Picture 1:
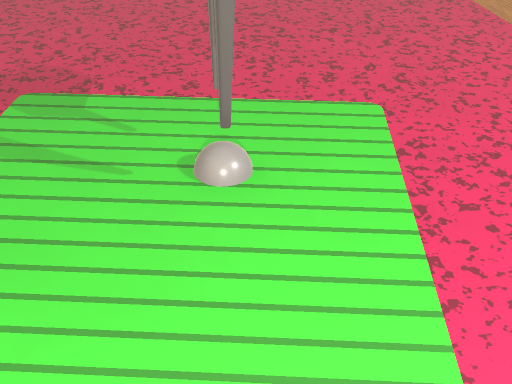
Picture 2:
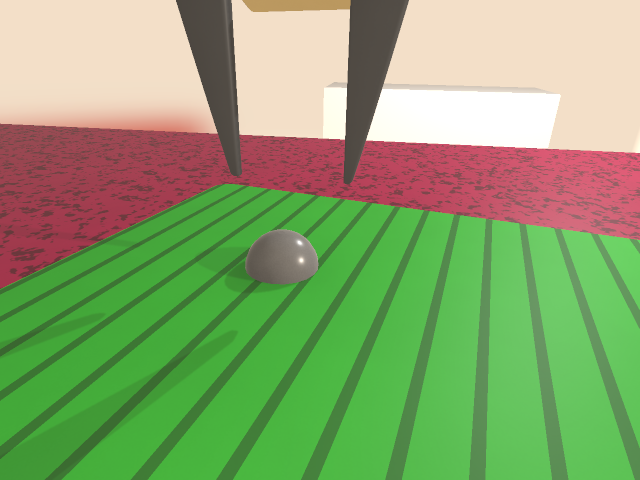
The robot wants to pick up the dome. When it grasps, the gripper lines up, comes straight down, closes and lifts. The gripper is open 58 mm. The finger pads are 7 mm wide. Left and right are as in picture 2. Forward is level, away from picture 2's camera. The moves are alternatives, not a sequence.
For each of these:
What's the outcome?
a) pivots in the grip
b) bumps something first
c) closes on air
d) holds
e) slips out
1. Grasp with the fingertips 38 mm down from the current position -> e
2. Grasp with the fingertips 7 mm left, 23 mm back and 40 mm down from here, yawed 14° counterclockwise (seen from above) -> c
